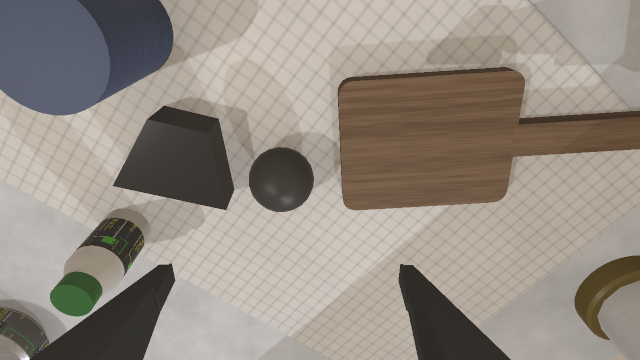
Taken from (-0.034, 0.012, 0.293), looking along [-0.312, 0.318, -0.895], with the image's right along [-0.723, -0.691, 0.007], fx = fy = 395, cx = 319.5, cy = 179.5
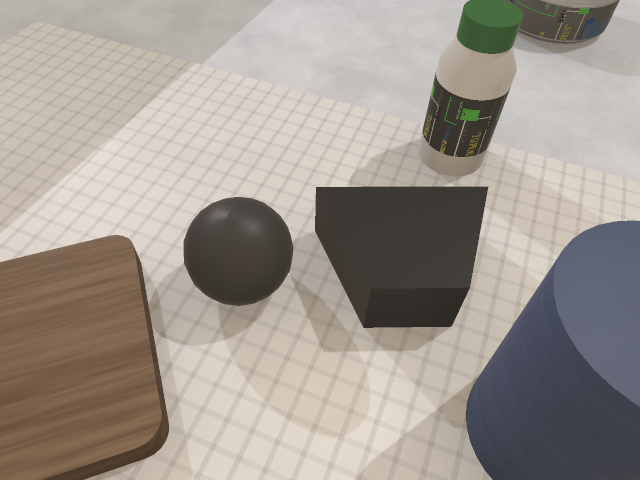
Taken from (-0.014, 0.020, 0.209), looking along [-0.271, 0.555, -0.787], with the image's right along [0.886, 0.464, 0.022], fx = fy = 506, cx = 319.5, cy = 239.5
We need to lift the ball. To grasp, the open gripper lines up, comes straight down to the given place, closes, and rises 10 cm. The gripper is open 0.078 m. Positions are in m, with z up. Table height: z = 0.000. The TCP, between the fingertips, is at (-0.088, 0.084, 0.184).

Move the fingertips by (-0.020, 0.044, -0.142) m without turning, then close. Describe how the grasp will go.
It slips out of the fingers as they lift.

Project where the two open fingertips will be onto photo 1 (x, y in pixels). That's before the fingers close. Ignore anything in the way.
(225, 192) and (334, 192)

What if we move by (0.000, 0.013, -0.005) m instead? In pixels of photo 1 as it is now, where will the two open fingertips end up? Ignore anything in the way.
(158, 282) and (371, 282)

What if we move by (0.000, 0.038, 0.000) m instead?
(116, 329) and (323, 329)
